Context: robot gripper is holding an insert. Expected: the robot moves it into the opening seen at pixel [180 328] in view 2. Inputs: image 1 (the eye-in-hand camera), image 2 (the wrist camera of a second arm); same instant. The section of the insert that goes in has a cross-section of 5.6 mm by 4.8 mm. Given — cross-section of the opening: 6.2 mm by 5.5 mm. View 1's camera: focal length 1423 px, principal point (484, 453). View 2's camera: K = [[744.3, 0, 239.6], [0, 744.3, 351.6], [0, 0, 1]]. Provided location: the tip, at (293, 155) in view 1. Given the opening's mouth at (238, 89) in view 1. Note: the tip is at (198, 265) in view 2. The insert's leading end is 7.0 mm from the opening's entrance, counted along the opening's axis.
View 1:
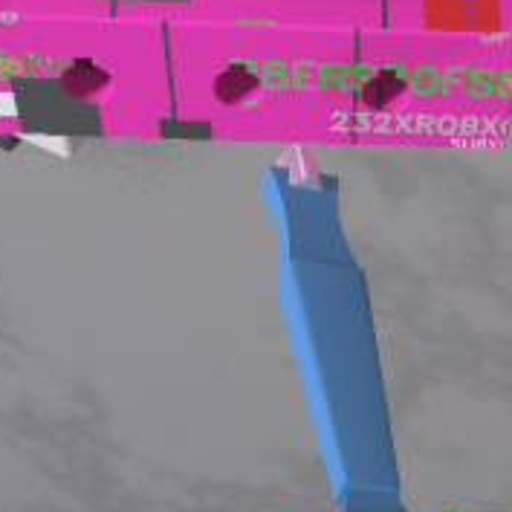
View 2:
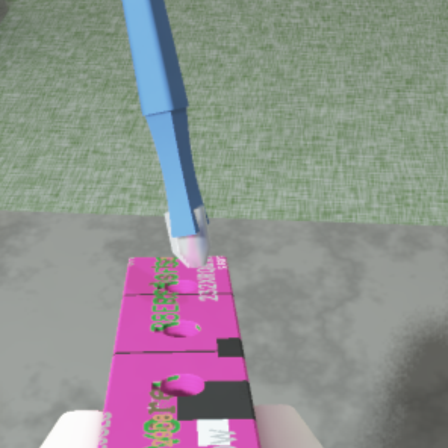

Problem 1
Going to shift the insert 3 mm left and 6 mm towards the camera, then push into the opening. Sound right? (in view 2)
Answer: No. Swing the insert's rear end 11 degrees right and 8 degrees towards the camera, pivoting on its tip. Twist it 16 degrees counterclockwise, as seen from its rear end. Then make that move, and guide it straight in.
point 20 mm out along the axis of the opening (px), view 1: (231, 228)
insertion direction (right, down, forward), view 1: [-0.06, -0.84, 0.54]
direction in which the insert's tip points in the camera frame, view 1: [-0.22, -0.72, 0.66]
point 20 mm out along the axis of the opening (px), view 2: (178, 185)
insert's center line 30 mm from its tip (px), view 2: (151, 41)
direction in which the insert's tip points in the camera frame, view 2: [0.18, 0.93, 0.32]
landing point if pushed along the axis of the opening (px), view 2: (198, 311)
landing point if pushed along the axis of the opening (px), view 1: (294, 109)

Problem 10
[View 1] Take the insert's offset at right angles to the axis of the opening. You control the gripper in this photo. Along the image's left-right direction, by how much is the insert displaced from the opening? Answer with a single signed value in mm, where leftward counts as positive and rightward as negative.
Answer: -6 mm

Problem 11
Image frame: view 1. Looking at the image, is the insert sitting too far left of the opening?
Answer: No
